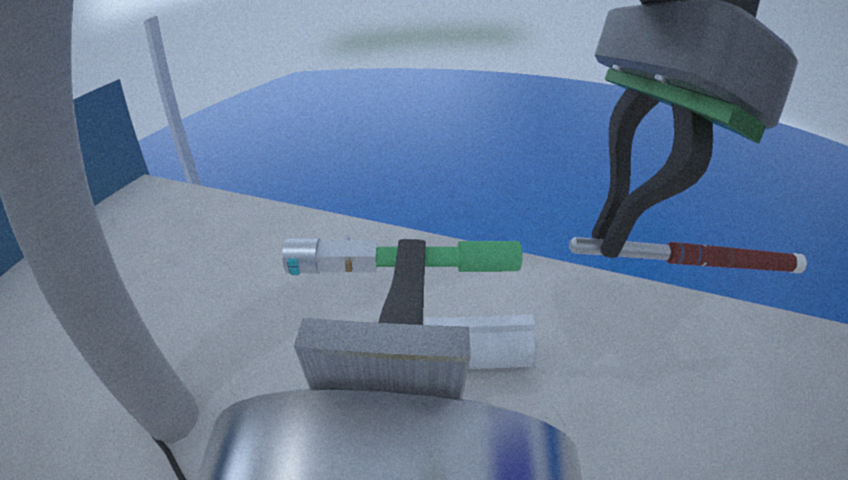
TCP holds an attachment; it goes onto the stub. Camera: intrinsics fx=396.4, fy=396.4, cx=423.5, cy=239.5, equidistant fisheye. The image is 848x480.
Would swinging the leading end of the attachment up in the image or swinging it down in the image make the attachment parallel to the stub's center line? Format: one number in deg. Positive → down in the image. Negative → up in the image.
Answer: 4
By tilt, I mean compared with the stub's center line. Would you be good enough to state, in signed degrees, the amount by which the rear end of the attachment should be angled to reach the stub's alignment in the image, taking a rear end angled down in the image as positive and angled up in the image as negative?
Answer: -4°
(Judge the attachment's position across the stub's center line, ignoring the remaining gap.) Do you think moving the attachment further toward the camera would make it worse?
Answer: Yes
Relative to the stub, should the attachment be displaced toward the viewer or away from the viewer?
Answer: Away from the viewer
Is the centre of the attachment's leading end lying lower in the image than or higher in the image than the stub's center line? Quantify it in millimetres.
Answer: Lower, 5.7 mm
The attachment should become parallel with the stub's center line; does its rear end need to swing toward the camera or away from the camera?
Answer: Away
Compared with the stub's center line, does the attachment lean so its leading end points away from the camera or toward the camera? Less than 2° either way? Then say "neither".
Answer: Away
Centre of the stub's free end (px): (570, 244)
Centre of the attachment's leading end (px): (518, 256)
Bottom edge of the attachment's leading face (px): (518, 271)
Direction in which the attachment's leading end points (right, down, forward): [1.00, 0.00, 0.04]
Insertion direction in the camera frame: [1.00, 0.07, -0.06]
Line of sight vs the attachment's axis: 74°
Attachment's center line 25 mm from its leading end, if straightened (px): (449, 251)
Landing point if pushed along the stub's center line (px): (575, 260)
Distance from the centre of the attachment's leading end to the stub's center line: 9.1 mm
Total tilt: 7°
